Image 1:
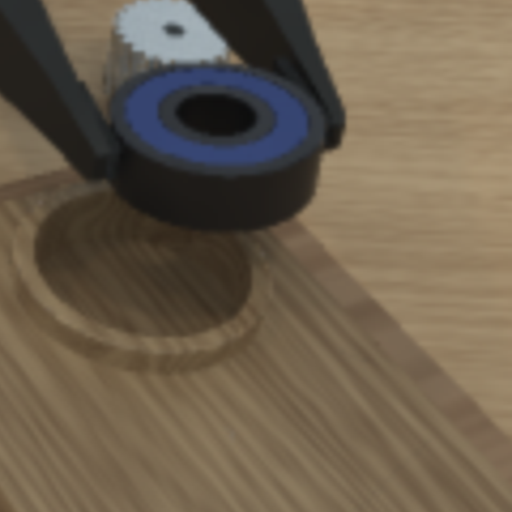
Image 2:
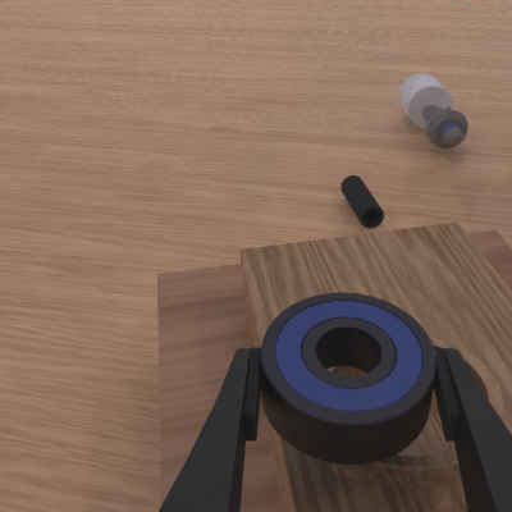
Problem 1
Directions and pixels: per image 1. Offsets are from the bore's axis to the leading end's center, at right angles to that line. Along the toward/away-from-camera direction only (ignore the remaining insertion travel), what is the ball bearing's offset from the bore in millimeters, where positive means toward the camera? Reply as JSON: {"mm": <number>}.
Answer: {"mm": -14.8}
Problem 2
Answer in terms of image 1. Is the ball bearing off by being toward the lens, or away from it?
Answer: Away from the lens, 14.8 mm.
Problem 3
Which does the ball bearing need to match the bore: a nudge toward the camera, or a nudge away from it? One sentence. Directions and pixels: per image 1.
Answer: It needs a nudge toward the camera.
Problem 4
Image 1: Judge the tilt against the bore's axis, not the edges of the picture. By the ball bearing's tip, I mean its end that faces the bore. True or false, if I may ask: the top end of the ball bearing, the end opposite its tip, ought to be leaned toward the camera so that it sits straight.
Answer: True
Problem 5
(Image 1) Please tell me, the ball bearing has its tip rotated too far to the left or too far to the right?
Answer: Too far to the right.
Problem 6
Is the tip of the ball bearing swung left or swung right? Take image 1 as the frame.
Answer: It's swung right.
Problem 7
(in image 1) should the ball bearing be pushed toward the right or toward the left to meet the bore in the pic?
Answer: toward the left
